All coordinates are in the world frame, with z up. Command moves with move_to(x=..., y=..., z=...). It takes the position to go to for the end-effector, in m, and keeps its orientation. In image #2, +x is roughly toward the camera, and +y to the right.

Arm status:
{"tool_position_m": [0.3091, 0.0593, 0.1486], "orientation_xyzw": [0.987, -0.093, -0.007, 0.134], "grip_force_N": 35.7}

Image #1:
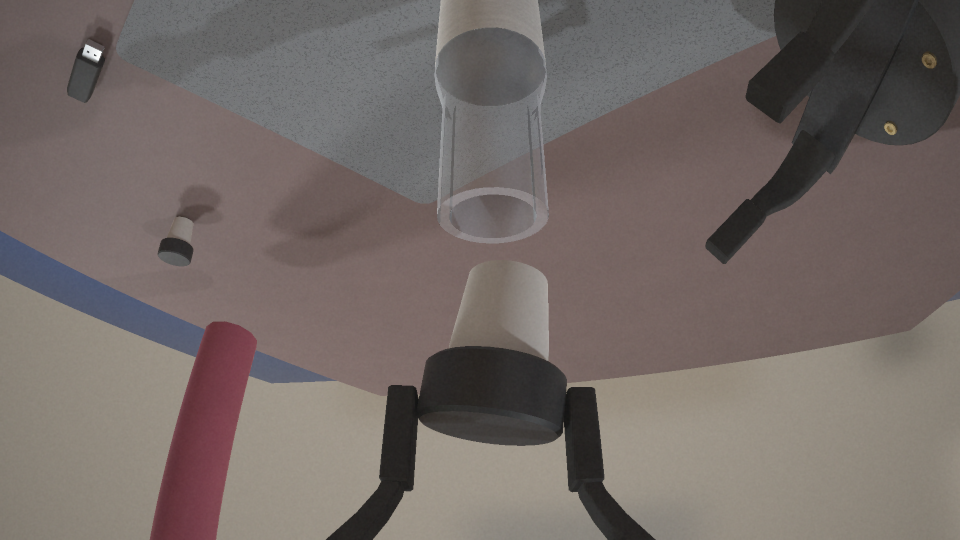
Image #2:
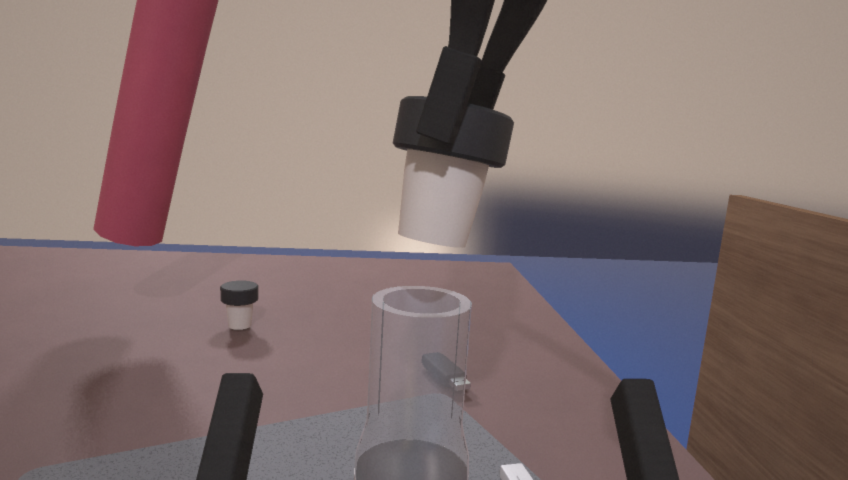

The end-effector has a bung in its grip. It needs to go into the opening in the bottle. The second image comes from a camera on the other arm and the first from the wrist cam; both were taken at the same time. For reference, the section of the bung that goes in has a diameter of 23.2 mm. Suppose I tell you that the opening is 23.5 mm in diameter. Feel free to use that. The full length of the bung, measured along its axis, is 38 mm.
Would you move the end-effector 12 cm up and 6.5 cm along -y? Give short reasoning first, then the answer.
Now at [0.3091, 0.0593, 0.1486]
Move by [0.0000, -0.0650, 0.1200]
x: 0.3091 + 0.0000 = 0.3091
y: 0.0593 - 0.0650 = -0.0057
z: 0.1486 + 0.1200 = 0.2686
Answer: move_to(x=0.3091, y=-0.0057, z=0.2686)
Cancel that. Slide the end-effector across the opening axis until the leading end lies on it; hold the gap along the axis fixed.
move_to(x=0.3051, y=0.0572, z=0.1486)
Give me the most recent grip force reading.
35.7 N
